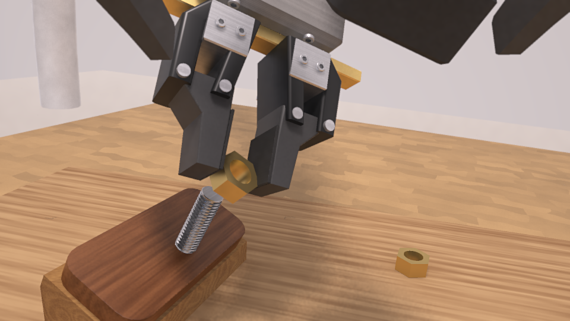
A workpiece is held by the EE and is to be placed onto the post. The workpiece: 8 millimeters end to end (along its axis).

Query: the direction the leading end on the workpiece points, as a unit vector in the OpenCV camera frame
[-0.70, 0.51, 0.51]

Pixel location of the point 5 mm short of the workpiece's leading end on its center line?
[234, 176]

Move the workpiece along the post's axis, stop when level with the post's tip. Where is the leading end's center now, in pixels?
[213, 206]

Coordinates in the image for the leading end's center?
[226, 182]

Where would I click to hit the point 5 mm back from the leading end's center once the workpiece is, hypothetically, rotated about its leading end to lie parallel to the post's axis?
[231, 172]

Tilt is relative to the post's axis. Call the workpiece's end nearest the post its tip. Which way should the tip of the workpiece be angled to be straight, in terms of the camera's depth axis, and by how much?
Toward the camera, 9°

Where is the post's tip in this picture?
[212, 193]

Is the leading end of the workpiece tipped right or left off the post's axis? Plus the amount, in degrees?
Left, 19°

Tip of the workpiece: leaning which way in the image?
Left

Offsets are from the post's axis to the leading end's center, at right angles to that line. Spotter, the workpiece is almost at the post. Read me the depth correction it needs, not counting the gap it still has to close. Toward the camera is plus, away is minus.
-7.4 mm

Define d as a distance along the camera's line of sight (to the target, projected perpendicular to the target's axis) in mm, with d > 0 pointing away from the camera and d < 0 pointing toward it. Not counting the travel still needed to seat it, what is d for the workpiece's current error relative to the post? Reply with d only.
-7.4
